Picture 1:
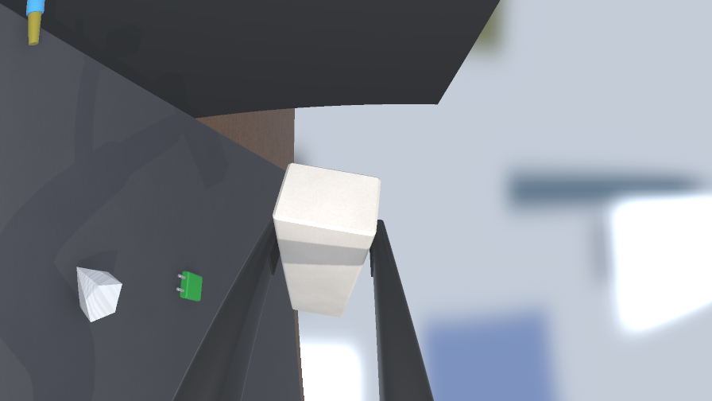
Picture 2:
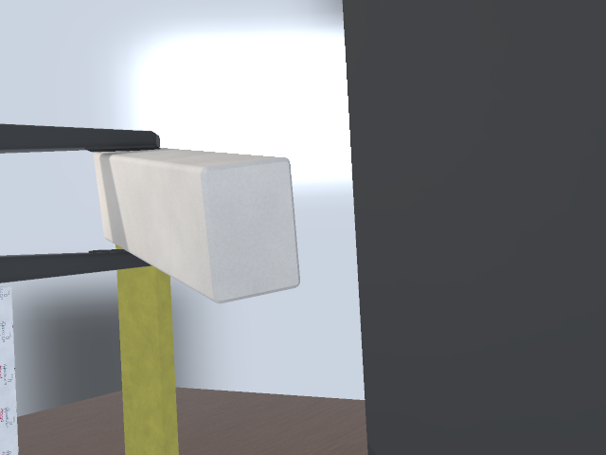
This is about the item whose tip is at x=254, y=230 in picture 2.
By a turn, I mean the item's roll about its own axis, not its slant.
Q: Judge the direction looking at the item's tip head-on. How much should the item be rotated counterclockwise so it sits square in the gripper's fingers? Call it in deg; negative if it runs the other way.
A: -7

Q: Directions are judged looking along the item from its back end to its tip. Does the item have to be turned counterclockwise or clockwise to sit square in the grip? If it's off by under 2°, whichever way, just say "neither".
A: Counterclockwise

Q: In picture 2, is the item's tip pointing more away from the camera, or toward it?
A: Toward
